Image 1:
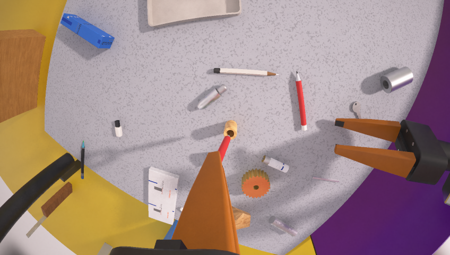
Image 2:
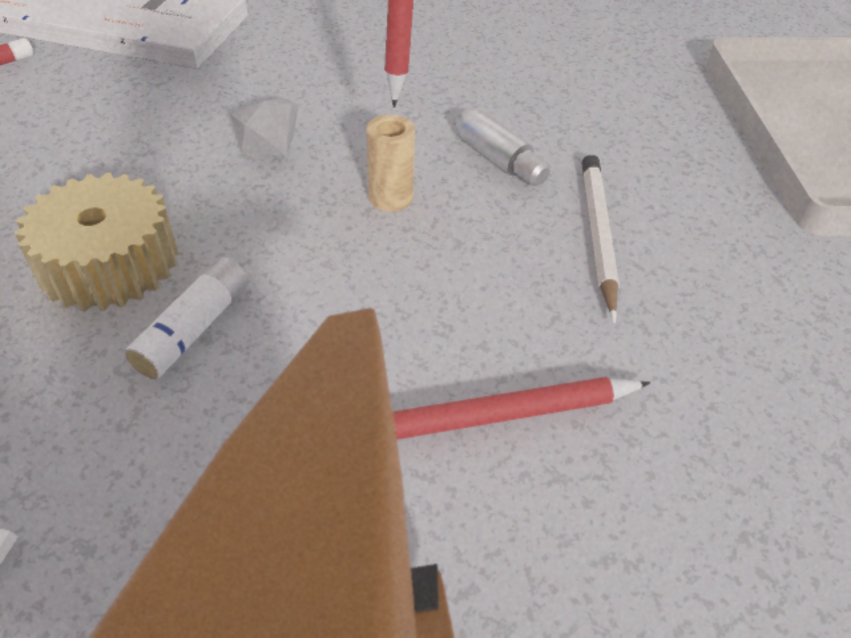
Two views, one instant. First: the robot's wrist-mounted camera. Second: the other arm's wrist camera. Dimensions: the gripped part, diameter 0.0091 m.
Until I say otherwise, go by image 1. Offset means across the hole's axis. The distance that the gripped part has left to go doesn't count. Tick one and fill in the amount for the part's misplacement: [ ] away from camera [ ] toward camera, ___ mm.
Toward camera, 1.1 mm
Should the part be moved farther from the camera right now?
Yes
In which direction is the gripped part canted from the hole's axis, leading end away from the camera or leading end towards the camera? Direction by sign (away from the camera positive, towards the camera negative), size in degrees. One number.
2.3
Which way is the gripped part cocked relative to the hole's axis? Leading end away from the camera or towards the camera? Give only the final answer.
Away
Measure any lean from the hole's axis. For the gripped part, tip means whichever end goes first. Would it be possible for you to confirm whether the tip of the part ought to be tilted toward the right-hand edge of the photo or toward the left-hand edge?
It ought to be tilted toward the left-hand edge.
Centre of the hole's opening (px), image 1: (230, 133)
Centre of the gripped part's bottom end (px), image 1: (228, 135)
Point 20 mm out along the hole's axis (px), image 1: (229, 139)
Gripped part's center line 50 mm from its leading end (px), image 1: (222, 149)
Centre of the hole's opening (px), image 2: (390, 127)
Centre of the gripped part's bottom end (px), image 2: (394, 107)
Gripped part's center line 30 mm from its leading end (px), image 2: (399, 30)
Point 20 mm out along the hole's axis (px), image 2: (390, 82)
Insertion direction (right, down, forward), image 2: [-0.03, 0.67, 0.74]
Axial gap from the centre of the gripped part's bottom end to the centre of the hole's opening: 8.4 mm
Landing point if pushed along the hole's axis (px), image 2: (394, 125)
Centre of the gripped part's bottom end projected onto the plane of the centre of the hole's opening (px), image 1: (229, 132)
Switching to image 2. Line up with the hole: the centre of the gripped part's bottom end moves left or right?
Left
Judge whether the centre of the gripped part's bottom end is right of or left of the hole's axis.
Right
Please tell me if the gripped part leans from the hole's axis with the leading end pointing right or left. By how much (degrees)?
Left, 3.1°
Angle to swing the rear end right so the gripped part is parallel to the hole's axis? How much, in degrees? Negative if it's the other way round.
-3.1
